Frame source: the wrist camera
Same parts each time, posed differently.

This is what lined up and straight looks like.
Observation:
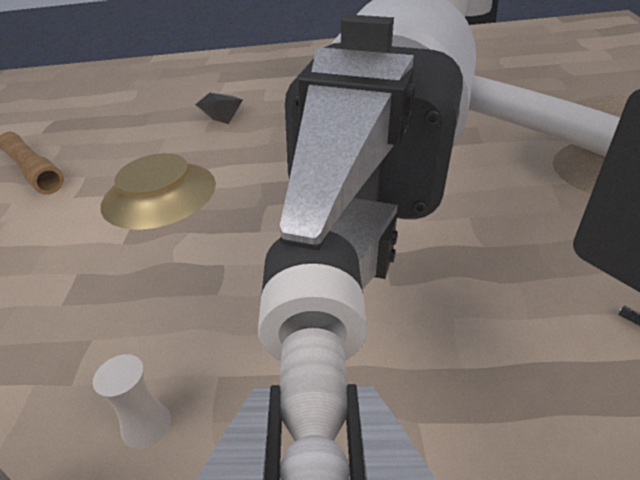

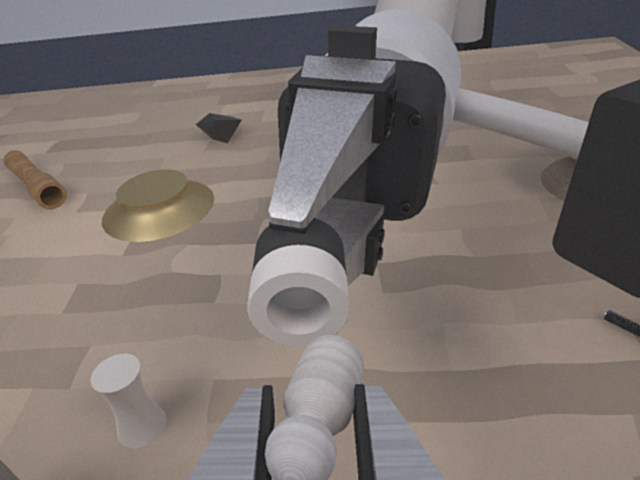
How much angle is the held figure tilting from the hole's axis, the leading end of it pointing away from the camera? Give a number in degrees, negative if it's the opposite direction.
13.7
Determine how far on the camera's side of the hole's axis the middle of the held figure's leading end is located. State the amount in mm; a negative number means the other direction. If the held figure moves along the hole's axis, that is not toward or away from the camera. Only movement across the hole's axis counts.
-3
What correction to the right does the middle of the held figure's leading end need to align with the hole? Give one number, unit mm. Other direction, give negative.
-8

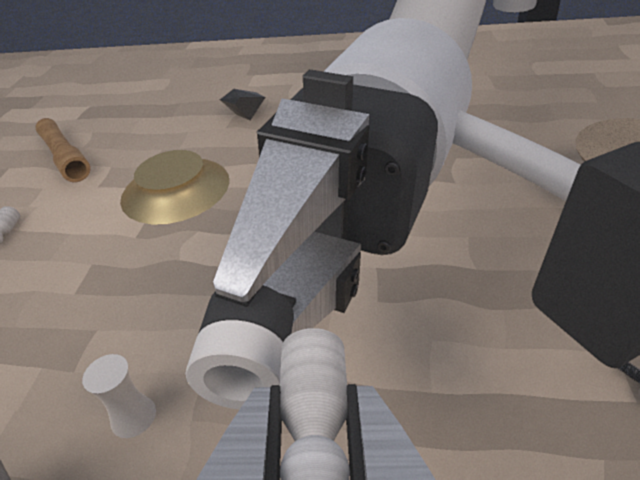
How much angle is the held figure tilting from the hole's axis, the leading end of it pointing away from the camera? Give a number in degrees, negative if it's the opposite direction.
3.9
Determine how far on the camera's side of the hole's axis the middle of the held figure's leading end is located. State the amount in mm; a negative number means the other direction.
23
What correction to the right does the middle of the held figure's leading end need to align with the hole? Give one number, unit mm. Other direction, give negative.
-16

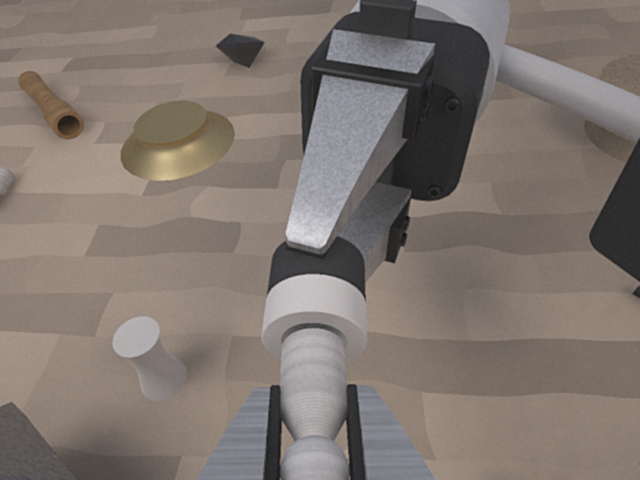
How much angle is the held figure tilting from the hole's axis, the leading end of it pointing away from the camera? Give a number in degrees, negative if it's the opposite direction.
8.0
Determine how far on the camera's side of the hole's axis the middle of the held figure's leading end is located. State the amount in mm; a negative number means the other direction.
5
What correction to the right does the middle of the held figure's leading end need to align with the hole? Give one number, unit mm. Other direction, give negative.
0

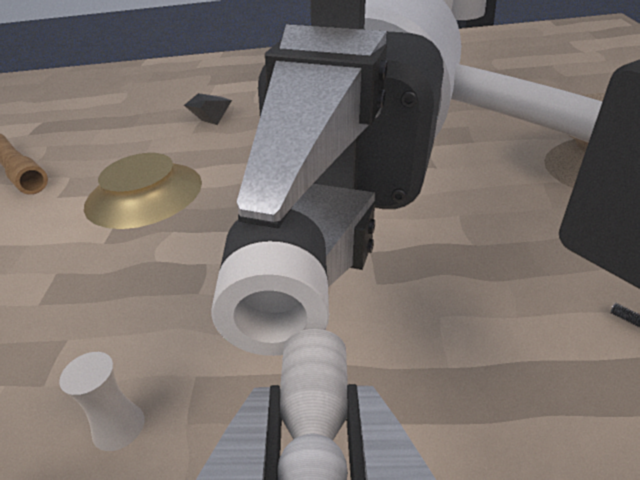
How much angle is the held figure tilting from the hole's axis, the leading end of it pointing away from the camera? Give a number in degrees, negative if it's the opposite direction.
0.3
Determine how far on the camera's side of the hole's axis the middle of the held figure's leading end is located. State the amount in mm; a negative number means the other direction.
-9
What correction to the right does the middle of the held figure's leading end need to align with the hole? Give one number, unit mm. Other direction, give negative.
-9

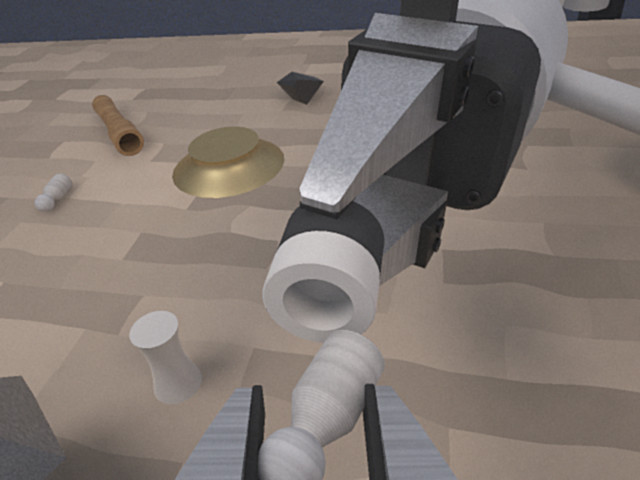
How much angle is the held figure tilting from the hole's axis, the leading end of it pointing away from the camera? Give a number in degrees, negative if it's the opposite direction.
-3.1
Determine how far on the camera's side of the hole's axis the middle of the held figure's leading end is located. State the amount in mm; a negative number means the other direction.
-8
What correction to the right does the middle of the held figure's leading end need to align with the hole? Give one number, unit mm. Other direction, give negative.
-10

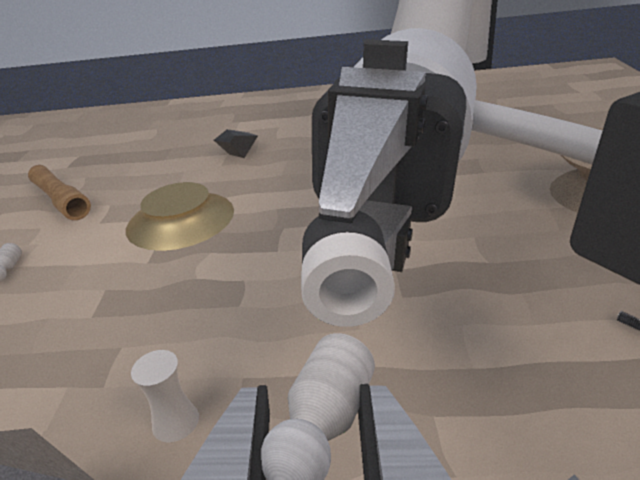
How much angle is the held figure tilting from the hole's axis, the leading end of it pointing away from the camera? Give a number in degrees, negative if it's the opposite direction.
8.3
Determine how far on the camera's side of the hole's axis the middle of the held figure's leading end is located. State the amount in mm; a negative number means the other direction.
2
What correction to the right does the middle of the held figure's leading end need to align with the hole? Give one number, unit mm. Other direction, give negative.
2

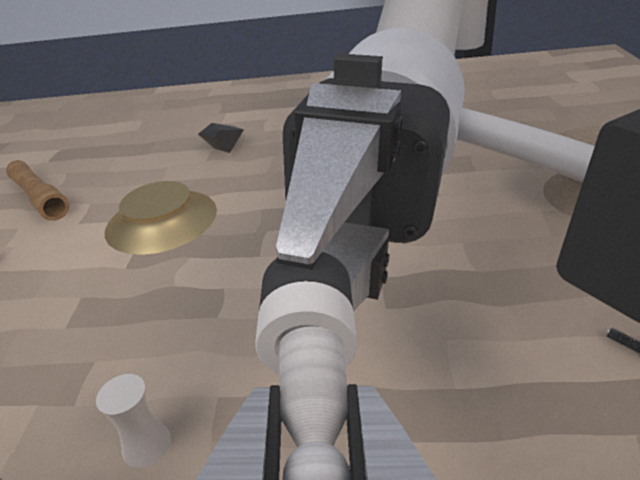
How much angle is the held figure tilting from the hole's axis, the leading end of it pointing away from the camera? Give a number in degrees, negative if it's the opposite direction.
-11.5
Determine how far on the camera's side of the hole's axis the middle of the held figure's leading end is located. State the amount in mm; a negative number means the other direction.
10
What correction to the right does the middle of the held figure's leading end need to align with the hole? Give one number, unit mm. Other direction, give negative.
-1
